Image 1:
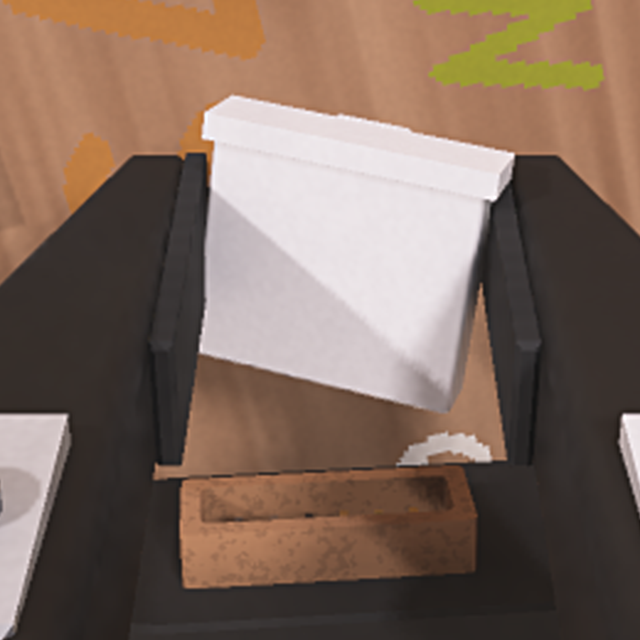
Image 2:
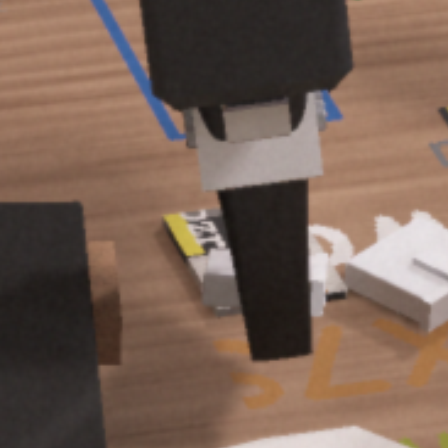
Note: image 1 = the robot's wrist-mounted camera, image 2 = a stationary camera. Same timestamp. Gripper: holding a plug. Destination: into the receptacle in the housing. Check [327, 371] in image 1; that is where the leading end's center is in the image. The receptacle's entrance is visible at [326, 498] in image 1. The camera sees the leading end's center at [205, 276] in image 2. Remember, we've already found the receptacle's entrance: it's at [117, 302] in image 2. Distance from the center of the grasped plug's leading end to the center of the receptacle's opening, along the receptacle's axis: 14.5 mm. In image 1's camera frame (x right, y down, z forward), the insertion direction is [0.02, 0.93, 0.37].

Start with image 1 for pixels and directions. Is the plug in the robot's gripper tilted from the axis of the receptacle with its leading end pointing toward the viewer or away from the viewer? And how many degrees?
Toward, 1 degree
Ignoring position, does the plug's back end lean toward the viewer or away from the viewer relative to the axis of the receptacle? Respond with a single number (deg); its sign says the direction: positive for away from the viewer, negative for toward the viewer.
1
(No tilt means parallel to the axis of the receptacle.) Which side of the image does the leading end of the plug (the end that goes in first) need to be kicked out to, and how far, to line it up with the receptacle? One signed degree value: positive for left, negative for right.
-8°
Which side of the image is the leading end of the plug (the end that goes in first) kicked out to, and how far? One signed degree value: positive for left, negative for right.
8°
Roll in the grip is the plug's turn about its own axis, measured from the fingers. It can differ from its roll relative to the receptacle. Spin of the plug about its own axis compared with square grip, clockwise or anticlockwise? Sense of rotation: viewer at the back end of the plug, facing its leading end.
Clockwise
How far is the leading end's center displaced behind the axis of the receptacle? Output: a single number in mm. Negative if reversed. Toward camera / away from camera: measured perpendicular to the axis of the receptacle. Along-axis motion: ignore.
-4.9
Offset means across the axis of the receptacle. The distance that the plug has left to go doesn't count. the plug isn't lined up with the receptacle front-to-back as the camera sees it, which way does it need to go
back, away from the camera
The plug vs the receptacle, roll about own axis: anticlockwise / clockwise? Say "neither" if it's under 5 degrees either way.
Clockwise
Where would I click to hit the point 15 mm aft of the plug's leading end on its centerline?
[351, 192]
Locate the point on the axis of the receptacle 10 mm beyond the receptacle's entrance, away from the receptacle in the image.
[323, 393]
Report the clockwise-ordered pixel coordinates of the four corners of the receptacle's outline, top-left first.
[200, 488], [445, 475], [455, 509], [200, 523]
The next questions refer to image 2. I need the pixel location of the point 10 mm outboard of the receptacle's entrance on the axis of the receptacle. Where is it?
[177, 301]
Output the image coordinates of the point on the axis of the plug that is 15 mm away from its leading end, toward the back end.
[296, 282]
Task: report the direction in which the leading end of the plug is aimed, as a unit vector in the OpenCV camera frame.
[-0.99, -0.07, 0.14]
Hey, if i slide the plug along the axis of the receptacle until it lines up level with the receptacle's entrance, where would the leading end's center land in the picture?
[117, 277]
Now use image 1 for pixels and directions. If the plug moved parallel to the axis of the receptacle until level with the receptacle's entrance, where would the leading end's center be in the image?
[330, 529]
